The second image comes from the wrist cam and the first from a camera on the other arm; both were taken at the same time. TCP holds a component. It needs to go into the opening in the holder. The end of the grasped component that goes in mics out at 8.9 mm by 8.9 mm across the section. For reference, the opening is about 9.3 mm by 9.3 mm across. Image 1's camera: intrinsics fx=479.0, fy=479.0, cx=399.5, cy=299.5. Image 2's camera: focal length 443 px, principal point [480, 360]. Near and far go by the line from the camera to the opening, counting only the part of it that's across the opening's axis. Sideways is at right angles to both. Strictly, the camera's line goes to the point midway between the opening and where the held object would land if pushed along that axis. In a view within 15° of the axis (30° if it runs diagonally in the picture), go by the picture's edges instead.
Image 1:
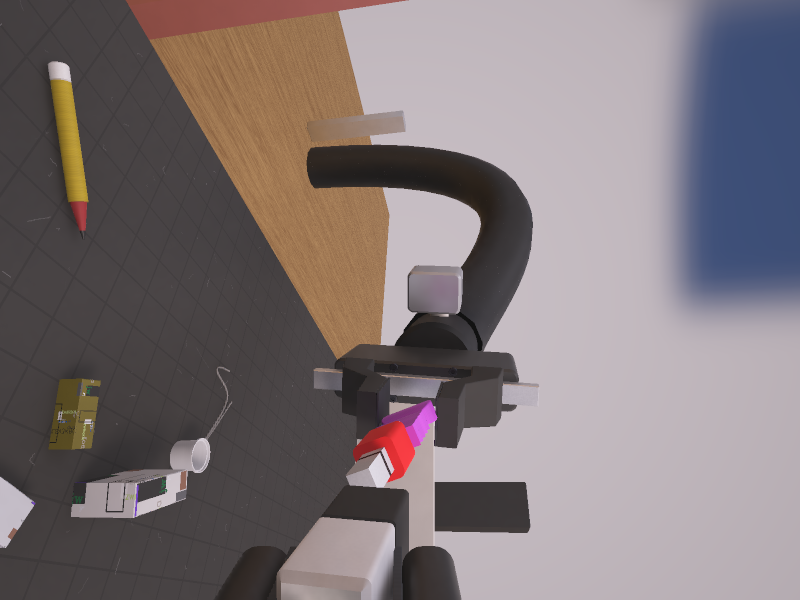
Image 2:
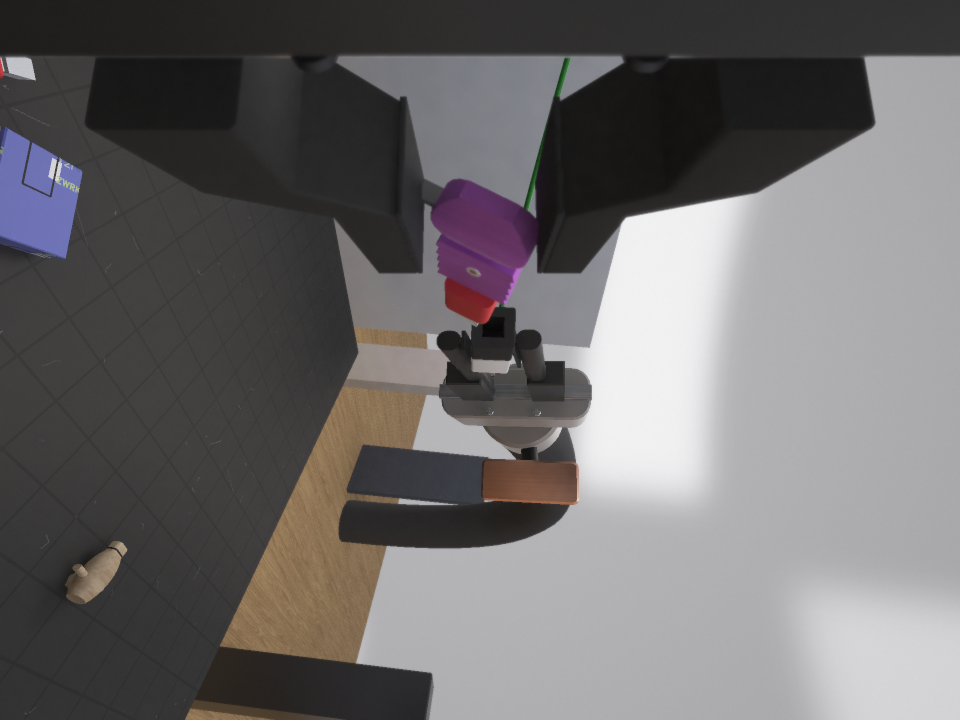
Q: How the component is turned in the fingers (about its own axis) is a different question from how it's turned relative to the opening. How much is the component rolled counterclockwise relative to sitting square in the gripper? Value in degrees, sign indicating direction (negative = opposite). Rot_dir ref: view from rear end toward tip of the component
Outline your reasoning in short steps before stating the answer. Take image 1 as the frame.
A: Across its tip, its midline runs from [357, 472] to [367, 496]
Square in the fingers, that would run from [362, 471] to [362, 497]
So it's rolled about 26° clockwise
Final answer: -26

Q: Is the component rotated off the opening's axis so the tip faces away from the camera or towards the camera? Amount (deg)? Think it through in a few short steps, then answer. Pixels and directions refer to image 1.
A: Tip at [362, 484]
50 mm back along its center line: [400, 431]
If it were straight, that would be at [393, 439]
The difference has a component of 11.2 px towards the camera
At about 2.3 px/mm, that's 11.2 / 2.3 = 4.9 mm
Its rear end leans asin(4.9 / 50) = 6° that way, so its tip points away from the camera
Final answer: 6 deg away

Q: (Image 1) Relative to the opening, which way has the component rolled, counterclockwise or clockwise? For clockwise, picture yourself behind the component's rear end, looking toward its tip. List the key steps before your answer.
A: Across its tip, its midline runs from [357, 472] to [367, 496]
Matched to the opening, that would run from [362, 471] to [362, 497]
So it's rolled about 23° clockwise
Final answer: Clockwise

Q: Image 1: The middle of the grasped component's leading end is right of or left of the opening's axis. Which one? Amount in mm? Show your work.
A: Tip at [362, 484], opening at [375, 520]
Gap along the axis ≈ 20.0 mm
Pushed straight in, it lands at [343, 511]
Its miss has a component of 32.2 px left
Scale that way ≈ 3.65 px/mm
Offset = 32.2 / 3.65 = 8.8 mm
Final answer: 8.8 mm left

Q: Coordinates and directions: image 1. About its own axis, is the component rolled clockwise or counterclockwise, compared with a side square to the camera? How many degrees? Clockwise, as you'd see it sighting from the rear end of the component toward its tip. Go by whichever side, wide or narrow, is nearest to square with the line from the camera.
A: 31 deg counterclockwise

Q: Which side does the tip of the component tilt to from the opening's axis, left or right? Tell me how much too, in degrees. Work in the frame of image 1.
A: 1 deg left

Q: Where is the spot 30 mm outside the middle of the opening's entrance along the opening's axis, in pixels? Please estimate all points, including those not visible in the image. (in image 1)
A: [396, 480]

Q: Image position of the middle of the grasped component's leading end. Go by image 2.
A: [471, 312]

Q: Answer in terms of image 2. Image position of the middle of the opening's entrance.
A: [493, 326]

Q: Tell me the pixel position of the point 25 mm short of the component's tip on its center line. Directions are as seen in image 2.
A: [475, 289]

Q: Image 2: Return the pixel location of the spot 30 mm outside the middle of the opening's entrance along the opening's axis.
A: [496, 298]

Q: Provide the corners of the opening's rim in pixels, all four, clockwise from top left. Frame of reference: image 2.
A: [483, 316], [504, 317], [504, 337], [482, 336]

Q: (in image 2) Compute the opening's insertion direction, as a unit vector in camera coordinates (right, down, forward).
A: [-0.01, 0.27, 0.96]

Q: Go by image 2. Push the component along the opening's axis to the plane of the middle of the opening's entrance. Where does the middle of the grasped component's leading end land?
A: [471, 329]

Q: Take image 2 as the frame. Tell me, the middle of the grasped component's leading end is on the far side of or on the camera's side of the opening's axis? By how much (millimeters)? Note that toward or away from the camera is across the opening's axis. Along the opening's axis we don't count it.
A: 1.7 mm to the camera's side

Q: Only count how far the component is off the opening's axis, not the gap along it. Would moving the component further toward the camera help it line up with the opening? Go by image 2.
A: No

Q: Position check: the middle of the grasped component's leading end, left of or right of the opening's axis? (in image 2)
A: Left

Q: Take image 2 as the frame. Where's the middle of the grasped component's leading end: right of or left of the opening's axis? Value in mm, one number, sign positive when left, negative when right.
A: +9.2
